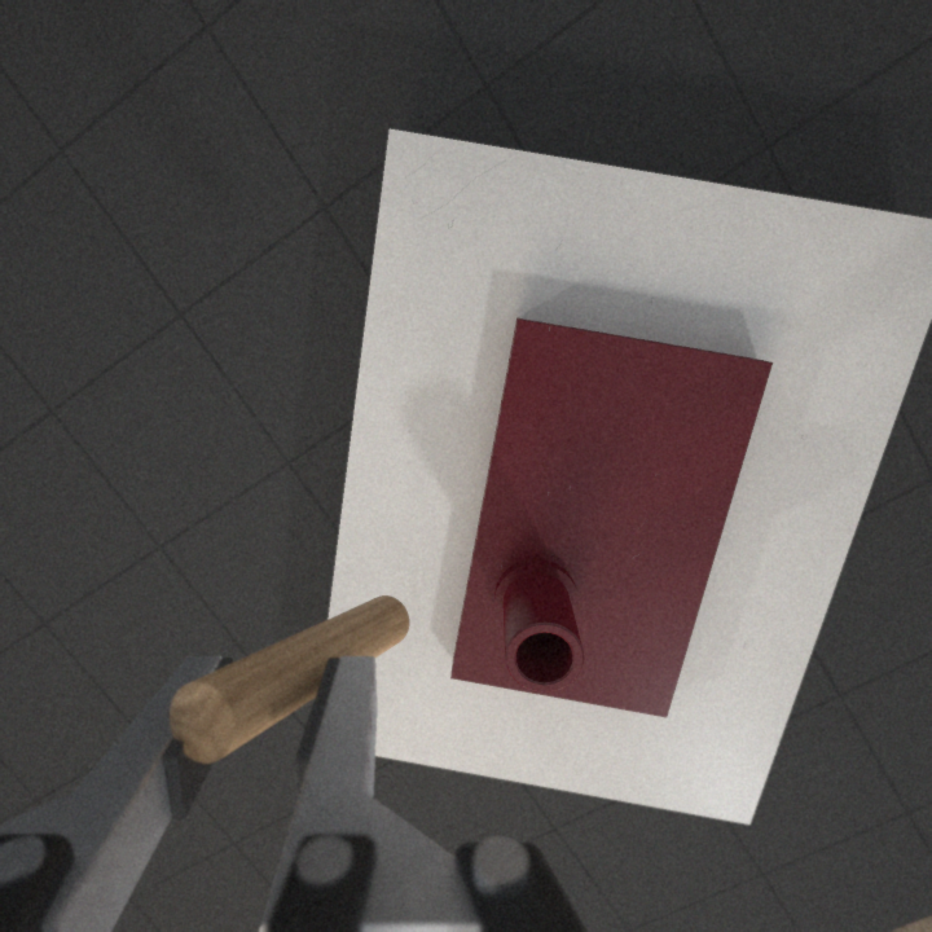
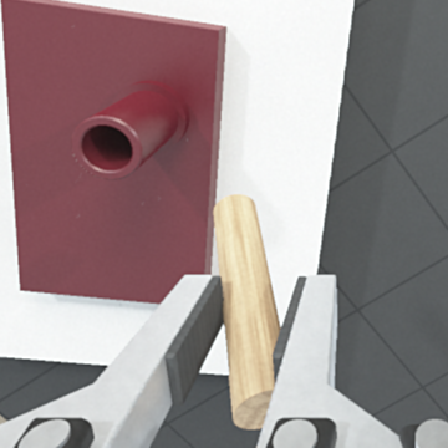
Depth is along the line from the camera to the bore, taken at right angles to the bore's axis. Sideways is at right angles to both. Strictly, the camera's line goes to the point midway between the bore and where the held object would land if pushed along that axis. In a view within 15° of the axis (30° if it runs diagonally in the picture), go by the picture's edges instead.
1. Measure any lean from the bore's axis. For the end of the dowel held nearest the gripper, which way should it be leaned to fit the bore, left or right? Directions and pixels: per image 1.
right
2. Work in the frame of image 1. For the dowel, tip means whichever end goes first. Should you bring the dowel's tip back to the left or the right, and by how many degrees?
The left, 18.0°
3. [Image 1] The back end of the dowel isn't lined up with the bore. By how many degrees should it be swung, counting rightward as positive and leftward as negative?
+18.0°
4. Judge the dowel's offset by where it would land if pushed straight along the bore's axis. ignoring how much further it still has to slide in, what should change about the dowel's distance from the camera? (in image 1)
make it farther
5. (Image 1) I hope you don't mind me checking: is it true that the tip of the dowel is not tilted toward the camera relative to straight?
Yes
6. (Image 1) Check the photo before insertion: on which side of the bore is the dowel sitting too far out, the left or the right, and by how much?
The left, 30.4 mm
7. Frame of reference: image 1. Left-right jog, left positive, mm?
-30.4 mm
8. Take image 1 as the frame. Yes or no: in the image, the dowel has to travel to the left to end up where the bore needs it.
No
